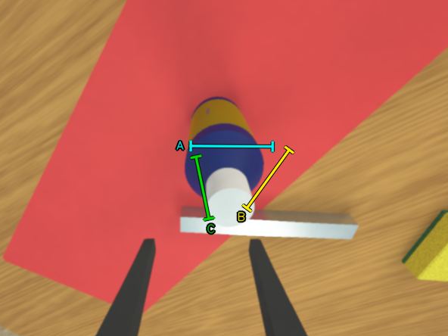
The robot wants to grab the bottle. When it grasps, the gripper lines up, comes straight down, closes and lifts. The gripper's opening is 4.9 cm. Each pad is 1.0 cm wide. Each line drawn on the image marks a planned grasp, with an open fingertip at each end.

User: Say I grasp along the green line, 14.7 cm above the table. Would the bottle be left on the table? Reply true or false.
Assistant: true
